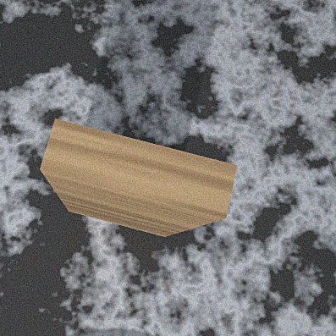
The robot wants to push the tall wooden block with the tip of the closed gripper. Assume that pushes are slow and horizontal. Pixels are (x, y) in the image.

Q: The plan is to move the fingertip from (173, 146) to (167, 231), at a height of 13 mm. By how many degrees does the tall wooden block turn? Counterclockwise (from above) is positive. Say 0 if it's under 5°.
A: -27

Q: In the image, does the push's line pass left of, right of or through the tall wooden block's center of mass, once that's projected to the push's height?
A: Right of it

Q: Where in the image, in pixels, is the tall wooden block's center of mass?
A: (126, 195)

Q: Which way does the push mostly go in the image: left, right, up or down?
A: down
